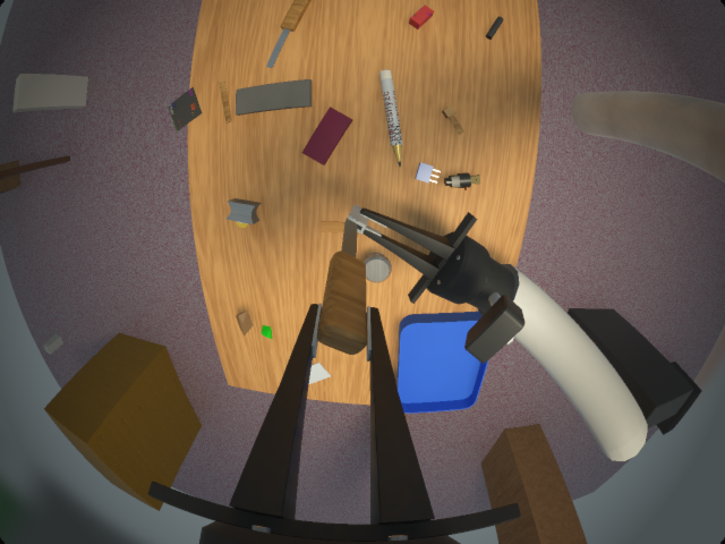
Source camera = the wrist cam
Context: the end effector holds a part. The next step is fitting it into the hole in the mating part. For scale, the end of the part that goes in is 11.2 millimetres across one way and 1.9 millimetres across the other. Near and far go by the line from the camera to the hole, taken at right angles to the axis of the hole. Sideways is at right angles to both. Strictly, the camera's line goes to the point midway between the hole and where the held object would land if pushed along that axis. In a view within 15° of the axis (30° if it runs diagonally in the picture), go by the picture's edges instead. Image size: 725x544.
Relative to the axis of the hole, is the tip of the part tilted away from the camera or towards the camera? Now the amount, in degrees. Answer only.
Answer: 5 degrees towards
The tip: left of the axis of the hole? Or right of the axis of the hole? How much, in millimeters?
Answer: 4.3 mm left
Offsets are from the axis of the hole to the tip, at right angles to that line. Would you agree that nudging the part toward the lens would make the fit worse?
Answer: Yes
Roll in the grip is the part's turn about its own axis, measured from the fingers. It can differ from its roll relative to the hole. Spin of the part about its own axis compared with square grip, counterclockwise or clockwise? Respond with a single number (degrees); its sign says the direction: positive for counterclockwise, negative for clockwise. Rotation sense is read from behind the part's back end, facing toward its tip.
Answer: -27
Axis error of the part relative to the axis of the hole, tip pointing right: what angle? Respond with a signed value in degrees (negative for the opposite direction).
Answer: -8
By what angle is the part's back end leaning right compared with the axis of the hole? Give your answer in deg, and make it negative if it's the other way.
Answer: 8
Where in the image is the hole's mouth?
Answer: (355, 225)
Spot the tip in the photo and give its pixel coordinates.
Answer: (351, 221)
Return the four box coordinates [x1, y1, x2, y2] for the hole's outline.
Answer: [347, 219, 362, 230]
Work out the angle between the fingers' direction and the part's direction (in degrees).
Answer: 0
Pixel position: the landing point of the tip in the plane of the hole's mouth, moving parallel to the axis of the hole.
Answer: (351, 220)
